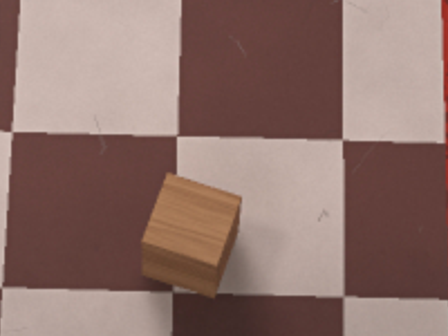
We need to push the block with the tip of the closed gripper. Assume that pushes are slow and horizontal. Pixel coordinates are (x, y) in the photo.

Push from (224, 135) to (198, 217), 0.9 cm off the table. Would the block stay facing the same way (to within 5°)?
Yes

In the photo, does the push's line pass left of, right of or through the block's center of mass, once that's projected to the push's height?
Through it

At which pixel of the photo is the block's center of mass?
(191, 236)

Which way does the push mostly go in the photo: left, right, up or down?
down
